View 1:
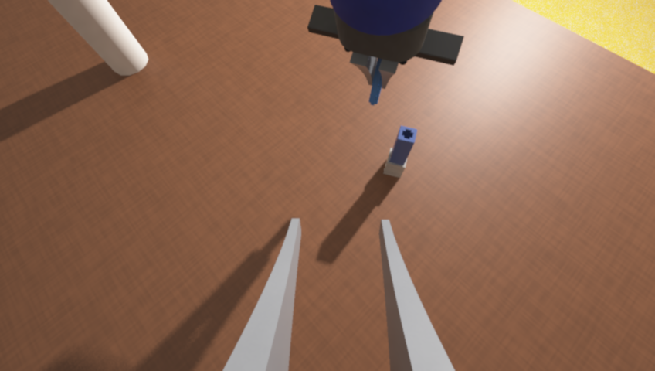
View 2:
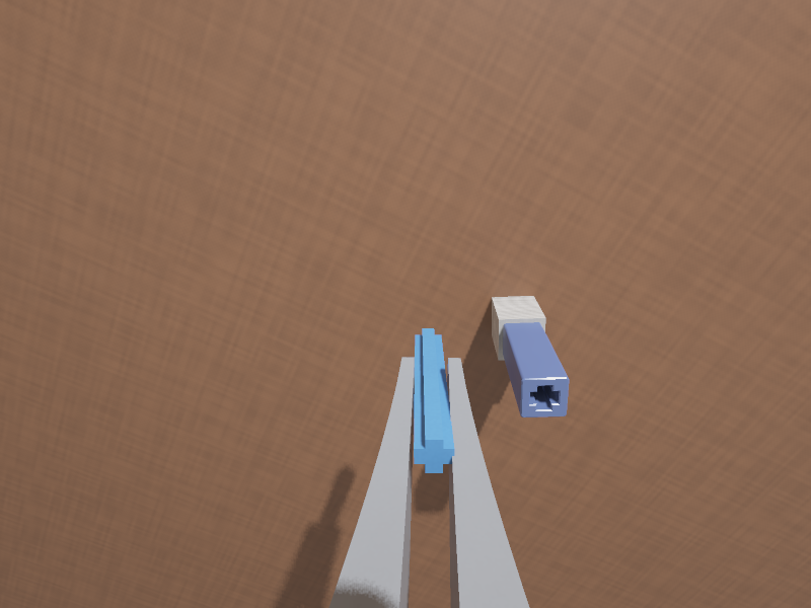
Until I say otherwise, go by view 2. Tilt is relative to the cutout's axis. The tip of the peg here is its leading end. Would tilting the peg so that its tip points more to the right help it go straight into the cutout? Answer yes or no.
yes

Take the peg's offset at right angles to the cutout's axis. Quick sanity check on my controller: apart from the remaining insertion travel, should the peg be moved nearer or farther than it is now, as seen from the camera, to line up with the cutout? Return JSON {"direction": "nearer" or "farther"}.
{"direction": "farther"}

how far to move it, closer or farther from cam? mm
farther, 30 mm

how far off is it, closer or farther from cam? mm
closer, 30 mm

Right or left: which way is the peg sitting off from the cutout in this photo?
left

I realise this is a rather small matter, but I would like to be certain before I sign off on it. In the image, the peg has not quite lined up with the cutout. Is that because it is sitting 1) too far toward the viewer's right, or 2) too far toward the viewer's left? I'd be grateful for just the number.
2

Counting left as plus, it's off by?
32 mm
